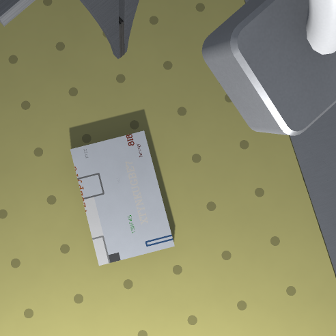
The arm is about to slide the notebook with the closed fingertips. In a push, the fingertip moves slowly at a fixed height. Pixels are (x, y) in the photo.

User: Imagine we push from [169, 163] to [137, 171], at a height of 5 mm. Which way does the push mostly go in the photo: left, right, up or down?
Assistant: left

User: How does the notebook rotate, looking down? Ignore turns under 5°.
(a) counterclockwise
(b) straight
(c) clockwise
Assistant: a
